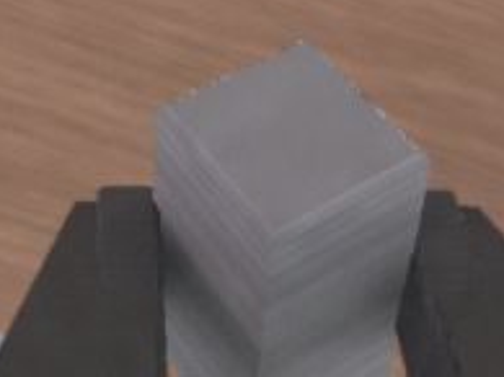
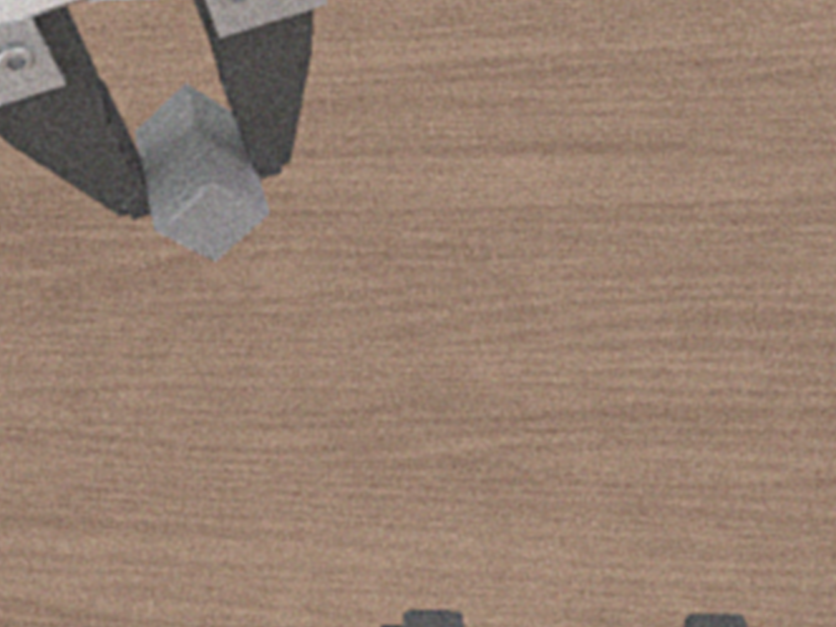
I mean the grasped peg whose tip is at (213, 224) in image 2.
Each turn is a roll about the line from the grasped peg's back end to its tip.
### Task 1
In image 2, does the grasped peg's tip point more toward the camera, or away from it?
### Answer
Toward

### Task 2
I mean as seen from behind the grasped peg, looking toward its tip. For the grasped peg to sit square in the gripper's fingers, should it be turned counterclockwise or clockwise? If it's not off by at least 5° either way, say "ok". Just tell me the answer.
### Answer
Counterclockwise
